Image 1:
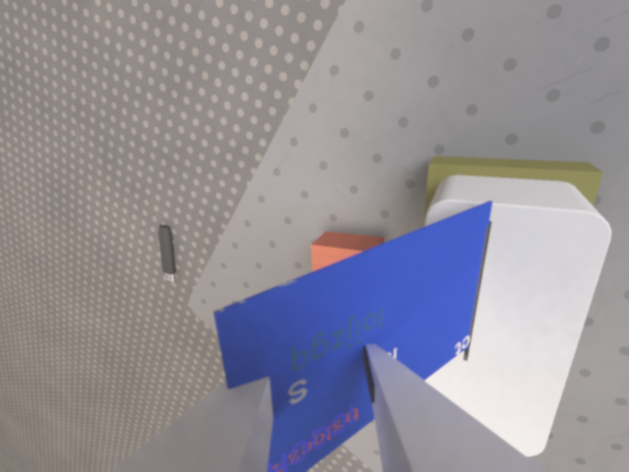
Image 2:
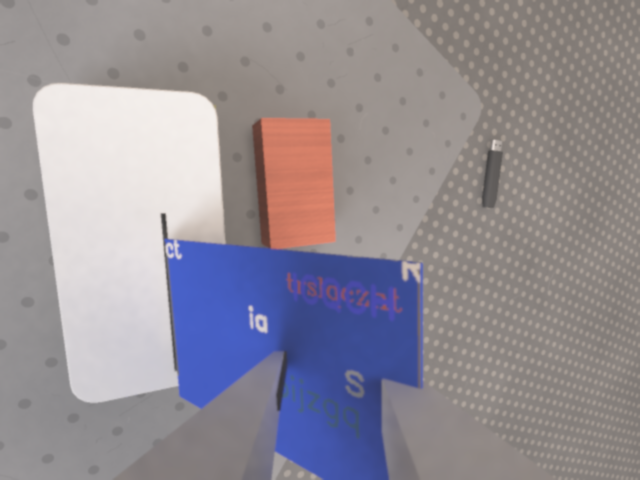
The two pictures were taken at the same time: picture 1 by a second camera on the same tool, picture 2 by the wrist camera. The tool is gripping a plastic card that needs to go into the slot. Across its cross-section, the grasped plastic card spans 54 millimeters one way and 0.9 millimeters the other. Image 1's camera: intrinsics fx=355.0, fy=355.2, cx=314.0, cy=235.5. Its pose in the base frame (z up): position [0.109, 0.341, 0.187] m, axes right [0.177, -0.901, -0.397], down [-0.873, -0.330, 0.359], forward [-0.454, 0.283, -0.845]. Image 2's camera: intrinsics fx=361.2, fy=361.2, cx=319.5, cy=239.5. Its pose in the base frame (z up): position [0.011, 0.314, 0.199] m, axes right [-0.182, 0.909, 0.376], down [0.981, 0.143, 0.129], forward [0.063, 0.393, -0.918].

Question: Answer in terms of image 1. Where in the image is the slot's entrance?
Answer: (476, 296)
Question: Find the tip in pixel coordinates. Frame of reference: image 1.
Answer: (478, 280)
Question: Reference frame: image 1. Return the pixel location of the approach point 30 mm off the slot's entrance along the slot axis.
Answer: (474, 353)
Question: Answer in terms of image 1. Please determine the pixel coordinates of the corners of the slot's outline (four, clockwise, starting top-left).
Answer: (485, 222), (491, 223), (467, 360), (462, 358)
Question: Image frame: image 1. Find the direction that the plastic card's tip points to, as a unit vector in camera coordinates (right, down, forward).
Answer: [0.80, -0.27, 0.54]
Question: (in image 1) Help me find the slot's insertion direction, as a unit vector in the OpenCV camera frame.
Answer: [0.40, -0.36, 0.84]
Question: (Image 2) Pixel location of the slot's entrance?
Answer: (170, 294)
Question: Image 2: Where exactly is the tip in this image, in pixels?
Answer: (173, 319)
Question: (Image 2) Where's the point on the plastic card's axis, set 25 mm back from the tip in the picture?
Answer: (219, 335)
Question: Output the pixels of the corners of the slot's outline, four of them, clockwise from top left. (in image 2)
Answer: (160, 215), (166, 214), (179, 368), (174, 369)
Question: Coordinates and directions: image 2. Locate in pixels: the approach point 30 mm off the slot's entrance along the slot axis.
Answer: (169, 325)
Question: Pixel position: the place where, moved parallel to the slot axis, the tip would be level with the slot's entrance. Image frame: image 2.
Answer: (173, 316)
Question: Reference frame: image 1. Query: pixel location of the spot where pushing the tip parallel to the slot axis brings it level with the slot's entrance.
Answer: (478, 276)
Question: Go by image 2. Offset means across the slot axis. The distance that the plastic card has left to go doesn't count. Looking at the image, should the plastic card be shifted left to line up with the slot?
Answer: Yes
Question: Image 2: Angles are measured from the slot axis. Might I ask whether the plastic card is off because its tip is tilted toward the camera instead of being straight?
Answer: No
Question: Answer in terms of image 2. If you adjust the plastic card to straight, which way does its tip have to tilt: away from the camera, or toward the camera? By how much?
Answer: Toward the camera, 4 degrees
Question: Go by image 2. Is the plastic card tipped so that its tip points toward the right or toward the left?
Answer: Its tip points toward the left.
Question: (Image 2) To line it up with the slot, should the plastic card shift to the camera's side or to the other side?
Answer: the camera's side
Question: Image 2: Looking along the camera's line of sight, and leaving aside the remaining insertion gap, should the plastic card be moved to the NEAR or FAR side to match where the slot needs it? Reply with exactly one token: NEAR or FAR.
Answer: NEAR
